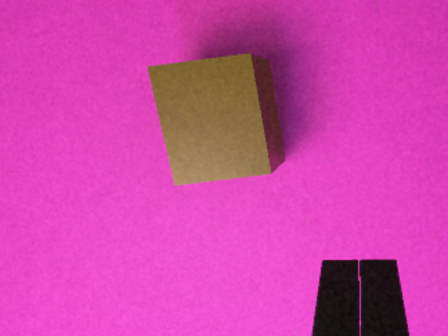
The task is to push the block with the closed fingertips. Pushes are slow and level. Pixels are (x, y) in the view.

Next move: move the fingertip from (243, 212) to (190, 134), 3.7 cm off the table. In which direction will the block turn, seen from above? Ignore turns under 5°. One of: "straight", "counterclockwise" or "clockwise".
clockwise
